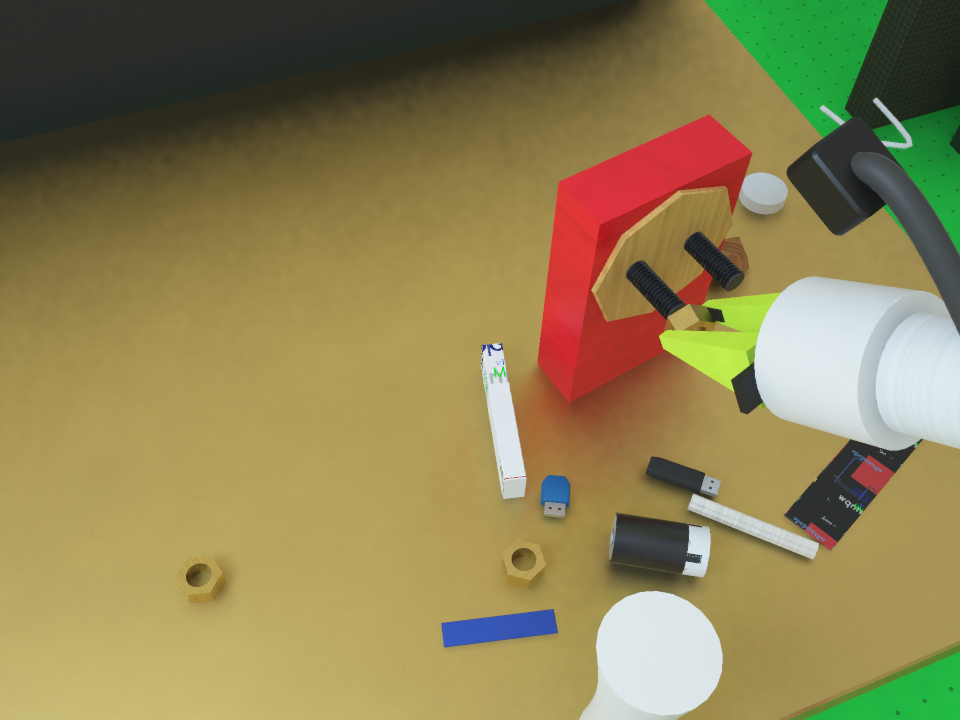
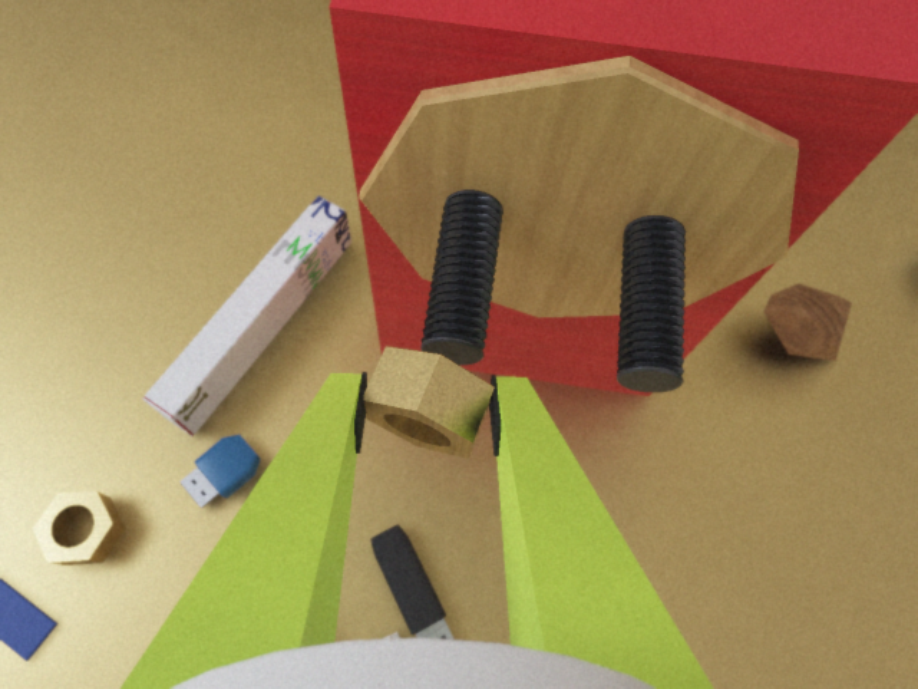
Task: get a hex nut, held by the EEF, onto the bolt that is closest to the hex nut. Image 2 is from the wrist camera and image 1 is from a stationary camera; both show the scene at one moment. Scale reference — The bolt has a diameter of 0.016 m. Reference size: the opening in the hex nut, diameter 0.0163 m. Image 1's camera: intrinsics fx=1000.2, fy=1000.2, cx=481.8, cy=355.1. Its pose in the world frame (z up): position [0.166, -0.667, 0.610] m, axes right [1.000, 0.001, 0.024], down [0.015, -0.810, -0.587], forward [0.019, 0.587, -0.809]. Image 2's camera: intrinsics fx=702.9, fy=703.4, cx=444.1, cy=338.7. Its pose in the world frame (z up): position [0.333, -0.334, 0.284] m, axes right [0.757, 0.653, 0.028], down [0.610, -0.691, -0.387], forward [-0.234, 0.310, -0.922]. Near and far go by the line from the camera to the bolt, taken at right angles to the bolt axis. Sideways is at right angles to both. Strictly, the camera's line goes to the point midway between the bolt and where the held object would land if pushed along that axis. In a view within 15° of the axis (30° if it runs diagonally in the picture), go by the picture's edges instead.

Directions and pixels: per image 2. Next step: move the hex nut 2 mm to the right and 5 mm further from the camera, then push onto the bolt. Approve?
No. Swing the hex nut's back end 13° to the right, pivoting on its leading end. Then make that move, and push it straight on.
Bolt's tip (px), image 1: (677, 313)
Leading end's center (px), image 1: (684, 318)
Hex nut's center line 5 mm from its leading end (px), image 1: (688, 324)
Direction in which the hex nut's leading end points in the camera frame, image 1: [-0.33, -0.77, 0.55]
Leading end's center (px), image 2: (439, 377)
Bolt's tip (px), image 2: (451, 353)
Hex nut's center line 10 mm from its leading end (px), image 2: (423, 416)
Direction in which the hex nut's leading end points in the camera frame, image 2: [0.36, -0.86, 0.37]
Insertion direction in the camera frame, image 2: [0.14, -0.91, 0.39]
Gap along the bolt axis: 8 mm
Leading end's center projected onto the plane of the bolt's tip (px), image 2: (444, 344)
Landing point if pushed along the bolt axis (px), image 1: (676, 309)
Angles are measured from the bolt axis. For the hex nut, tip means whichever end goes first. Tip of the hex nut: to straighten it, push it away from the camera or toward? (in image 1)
Toward
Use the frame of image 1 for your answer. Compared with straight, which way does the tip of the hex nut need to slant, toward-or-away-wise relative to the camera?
Toward the camera
